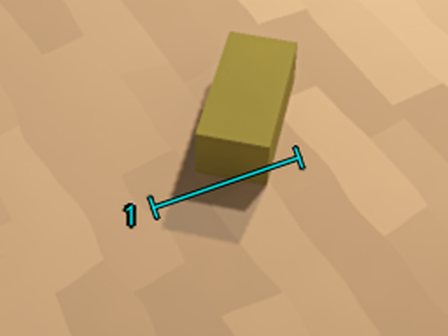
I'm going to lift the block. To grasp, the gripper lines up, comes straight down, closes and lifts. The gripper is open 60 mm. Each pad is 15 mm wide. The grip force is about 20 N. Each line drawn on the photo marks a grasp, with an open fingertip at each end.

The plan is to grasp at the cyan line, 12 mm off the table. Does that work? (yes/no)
no
